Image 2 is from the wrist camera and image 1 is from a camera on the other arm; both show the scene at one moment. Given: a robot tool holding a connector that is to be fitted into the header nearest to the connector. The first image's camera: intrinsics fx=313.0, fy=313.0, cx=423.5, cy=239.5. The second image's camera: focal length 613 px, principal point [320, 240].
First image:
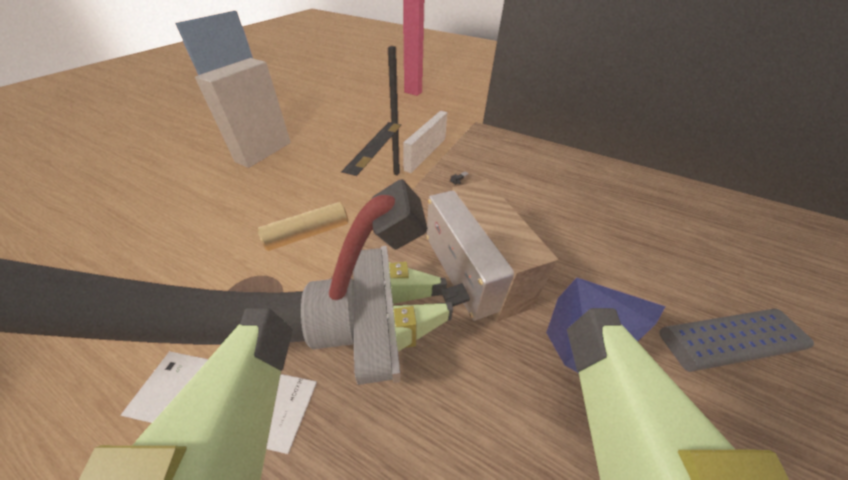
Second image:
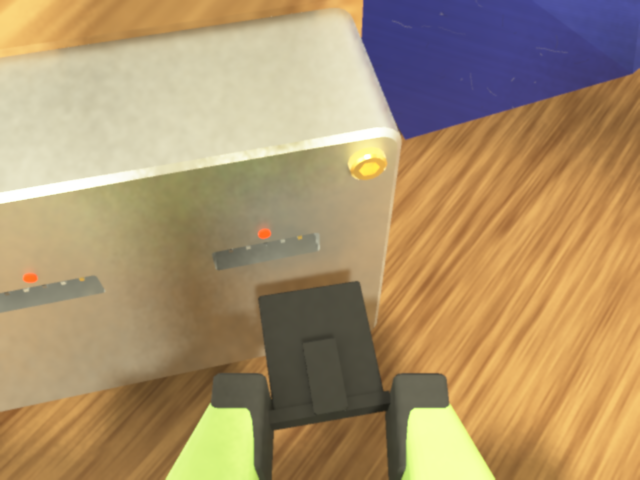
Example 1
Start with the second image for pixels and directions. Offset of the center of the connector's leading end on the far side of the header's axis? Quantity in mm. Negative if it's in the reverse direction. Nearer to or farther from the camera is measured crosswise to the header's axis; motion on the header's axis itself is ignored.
8.5
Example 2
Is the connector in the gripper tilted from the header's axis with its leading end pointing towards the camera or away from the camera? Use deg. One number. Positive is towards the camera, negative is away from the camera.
7
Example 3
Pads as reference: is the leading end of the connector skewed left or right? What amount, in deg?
left, 10°
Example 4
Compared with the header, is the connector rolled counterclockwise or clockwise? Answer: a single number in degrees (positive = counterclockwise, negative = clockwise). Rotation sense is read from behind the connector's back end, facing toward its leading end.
0
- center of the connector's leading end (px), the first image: [466, 291]
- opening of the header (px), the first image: [469, 280]
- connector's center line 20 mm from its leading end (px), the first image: [446, 298]
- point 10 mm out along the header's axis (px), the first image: [459, 283]
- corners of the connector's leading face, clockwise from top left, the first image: [462, 282], [470, 297], [470, 301], [462, 285]
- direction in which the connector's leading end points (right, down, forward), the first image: [0.94, -0.30, 0.16]
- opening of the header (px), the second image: [267, 251]
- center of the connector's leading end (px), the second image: [309, 293]
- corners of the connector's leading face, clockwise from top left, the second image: [257, 295], [359, 279], [357, 291], [260, 307]
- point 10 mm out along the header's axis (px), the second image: [277, 302]
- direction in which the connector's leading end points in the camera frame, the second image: [-0.17, -0.87, 0.45]
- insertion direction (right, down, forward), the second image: [-0.22, -0.81, 0.55]
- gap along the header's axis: 5.0 mm
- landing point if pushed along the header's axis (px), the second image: [303, 270]
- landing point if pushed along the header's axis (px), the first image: [471, 290]
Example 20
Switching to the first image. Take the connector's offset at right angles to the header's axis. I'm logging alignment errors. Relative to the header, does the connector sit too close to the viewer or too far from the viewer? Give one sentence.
It sits too far from the viewer.
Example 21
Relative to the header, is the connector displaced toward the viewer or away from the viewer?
Away from the viewer
